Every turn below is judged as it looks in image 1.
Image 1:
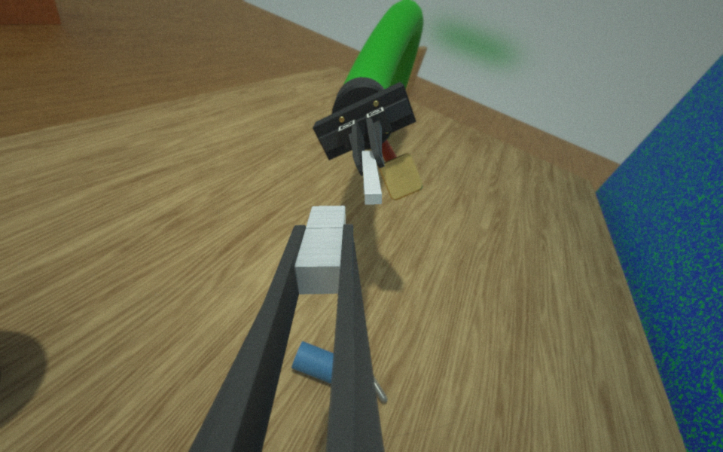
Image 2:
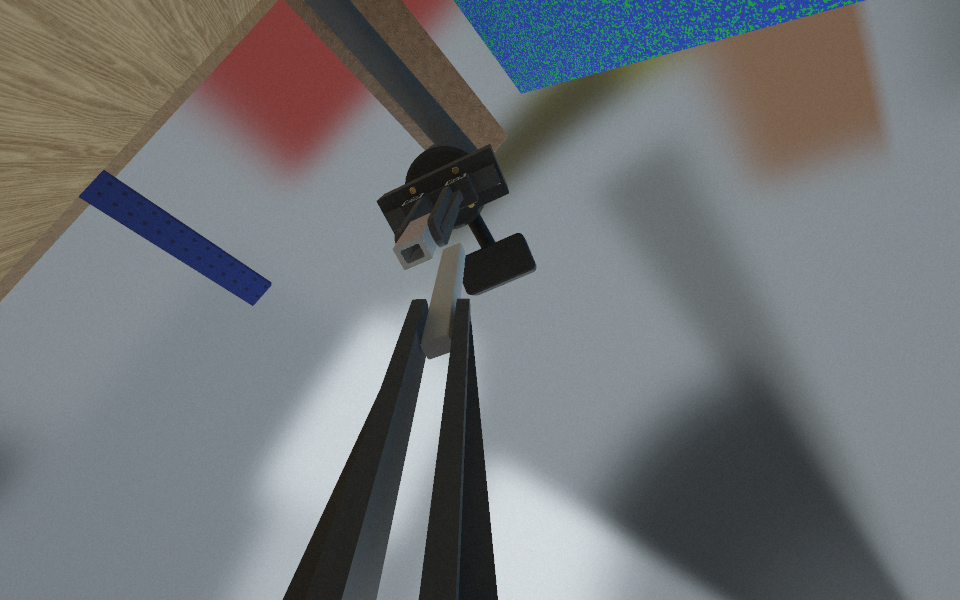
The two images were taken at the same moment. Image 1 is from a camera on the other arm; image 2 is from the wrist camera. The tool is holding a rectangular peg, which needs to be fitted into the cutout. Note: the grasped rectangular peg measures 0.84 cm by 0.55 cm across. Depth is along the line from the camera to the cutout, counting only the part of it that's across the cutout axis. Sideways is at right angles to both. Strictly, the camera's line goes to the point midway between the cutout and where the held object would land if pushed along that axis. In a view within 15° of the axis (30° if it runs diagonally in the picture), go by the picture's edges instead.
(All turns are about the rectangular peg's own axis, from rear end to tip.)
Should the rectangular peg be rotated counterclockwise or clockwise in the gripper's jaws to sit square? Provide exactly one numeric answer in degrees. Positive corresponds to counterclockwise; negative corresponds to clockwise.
22
